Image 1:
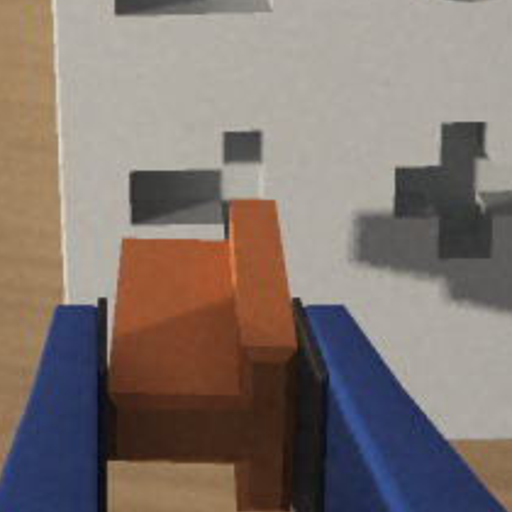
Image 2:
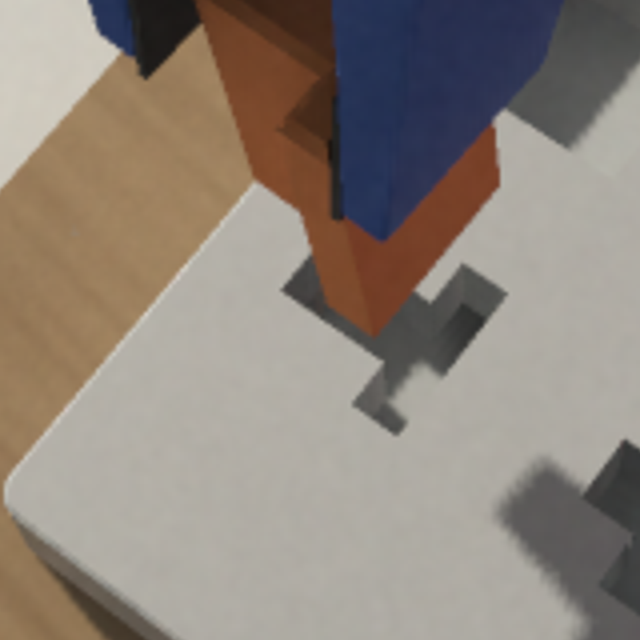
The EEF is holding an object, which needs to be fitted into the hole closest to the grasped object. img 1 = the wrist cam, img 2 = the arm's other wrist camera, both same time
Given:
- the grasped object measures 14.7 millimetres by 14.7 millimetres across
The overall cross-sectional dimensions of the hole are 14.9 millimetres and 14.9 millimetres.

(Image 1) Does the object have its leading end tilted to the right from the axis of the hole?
Yes

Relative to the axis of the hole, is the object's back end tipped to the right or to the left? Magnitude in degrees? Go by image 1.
2° left

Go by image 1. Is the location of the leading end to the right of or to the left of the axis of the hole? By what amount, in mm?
0.8 mm left

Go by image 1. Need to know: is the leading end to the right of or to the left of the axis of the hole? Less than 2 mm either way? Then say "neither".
neither

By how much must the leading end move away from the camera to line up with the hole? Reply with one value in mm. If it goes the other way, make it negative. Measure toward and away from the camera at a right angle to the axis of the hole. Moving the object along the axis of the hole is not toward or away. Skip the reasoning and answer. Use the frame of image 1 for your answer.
-0.2

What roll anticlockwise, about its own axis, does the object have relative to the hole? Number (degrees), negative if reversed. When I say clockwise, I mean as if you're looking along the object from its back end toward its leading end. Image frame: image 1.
-2

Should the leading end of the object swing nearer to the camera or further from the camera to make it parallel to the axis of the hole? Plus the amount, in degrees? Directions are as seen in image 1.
3° further

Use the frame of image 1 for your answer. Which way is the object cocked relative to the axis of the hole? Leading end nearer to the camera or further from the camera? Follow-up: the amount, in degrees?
3° nearer
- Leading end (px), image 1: (197, 264)
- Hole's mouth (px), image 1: (197, 197)
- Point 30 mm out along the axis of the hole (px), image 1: (209, 302)
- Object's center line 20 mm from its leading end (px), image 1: (198, 361)
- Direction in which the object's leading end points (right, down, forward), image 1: [0.06, -0.31, 0.95]
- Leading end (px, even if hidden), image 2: (359, 209)
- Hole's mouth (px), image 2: (378, 312)
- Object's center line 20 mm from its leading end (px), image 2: (331, 92)
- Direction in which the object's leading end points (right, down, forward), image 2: [0.11, 0.41, 0.90]
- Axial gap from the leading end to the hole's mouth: 19.8 mm
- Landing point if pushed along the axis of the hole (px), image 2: (368, 309)
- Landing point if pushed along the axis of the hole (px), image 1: (190, 199)
